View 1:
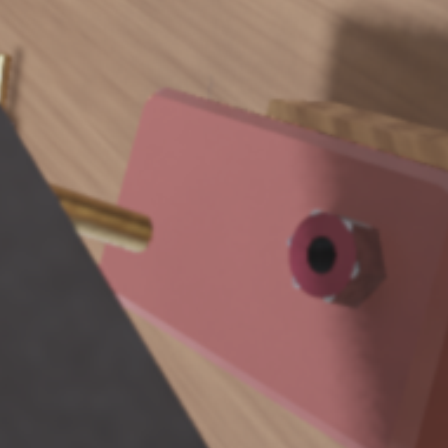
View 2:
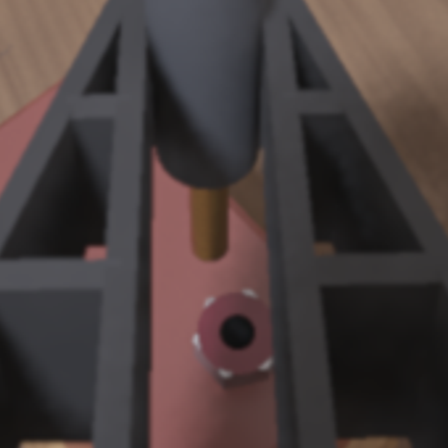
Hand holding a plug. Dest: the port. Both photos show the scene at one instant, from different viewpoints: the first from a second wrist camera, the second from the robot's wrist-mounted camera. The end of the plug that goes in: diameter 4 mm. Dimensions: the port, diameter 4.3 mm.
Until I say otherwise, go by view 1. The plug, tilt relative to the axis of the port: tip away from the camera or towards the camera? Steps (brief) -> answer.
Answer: If it were straight, the plug would be seen about 51° from end-on
It's seen about 55° from end-on
Its back end leans 55 - 51 = 4° away from the camera, so its tip points towards the camera
=> Towards
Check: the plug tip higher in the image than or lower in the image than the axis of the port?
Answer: Lower
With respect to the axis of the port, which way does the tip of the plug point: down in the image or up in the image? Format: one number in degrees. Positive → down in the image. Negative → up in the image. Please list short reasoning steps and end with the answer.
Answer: Tip at [145, 234]
10 mm back along its center line: [66, 208]
If it were straight, that would be at [68, 217]
The difference has a component of 8.3 px up in the image
At about 9.94 px/mm, that's 8.3 / 9.94 = 0.8 mm
Its back end leans asin(0.8 / 10) = 5° that way, so its tip points down in the image
=> 5
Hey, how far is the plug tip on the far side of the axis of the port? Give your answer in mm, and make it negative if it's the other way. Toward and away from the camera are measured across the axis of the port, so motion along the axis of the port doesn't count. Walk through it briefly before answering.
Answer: View 1: tip at [145, 234], port at [321, 255]
View 2: tip at [209, 248], port at [237, 332]
Let g be the gap along the axis, d the offset away from view 1's camera, and s the offset downward in view 1
s ≈ 2.0 mm
In view 1 it looks 17.1 mm out along the axis: 0.68 g + 0.74 d - 0.01 s = 17.1
In view 2 it looks -3.1 mm across the axis (right is positive): -0.81 d - 0.58 s = -3.1
Solving: g = 22.6 mm, d = 2.4 mm
=> 2.4
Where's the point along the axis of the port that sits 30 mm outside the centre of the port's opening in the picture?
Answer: [107, 206]
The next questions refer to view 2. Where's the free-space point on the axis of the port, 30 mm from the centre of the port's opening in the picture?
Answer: [241, 215]
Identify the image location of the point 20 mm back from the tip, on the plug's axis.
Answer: [207, 131]
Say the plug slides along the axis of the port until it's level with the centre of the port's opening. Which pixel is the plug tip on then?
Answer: [210, 332]
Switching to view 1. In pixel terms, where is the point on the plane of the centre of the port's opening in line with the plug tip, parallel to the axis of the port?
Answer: [302, 268]
